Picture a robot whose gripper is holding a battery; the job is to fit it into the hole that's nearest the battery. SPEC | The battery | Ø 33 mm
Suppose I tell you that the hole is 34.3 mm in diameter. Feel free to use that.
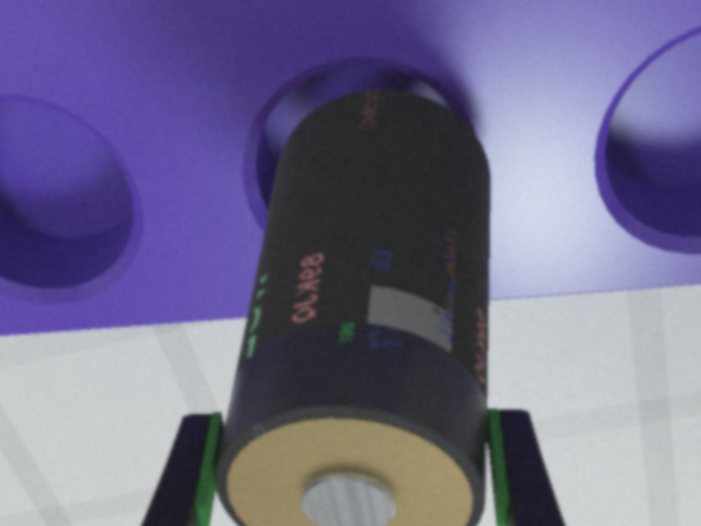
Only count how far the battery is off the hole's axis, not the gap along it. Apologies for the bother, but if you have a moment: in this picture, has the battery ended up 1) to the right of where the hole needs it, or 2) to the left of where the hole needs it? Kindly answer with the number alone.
1
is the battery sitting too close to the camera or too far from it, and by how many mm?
too close to the camera, 2 mm
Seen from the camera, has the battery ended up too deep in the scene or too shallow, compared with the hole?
Too shallow
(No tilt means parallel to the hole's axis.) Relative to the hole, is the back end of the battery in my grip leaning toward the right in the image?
No
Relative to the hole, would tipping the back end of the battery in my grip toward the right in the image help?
Yes
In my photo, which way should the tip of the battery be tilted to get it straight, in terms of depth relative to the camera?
Away from the camera
